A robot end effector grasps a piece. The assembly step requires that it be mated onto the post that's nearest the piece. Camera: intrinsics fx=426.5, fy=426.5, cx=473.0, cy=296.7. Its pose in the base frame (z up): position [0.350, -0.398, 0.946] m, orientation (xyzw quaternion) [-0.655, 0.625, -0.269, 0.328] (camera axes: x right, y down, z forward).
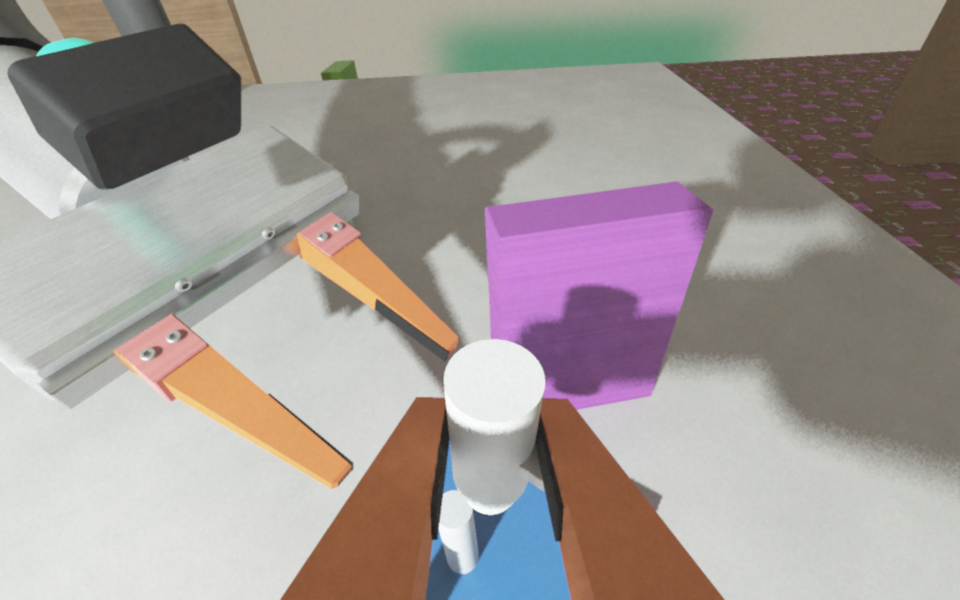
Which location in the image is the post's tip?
[453, 508]
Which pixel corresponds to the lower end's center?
[490, 485]
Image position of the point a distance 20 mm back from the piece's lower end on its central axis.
[491, 448]
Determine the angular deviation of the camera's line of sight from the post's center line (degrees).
24
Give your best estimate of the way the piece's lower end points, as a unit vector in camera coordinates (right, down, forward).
[0.01, 0.73, 0.69]
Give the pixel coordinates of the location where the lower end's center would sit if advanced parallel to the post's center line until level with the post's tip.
[491, 500]
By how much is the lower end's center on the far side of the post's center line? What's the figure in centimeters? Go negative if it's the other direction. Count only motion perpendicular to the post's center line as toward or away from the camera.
0.1
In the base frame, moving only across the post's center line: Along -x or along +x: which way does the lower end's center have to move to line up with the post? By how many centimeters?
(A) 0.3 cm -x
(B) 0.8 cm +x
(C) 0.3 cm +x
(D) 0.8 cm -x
A
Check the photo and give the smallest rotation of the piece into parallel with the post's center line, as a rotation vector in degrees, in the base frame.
[-3, 3, 0]
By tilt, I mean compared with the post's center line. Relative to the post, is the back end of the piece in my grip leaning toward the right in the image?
Yes
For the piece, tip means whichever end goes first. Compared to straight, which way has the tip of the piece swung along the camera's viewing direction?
Away from the camera
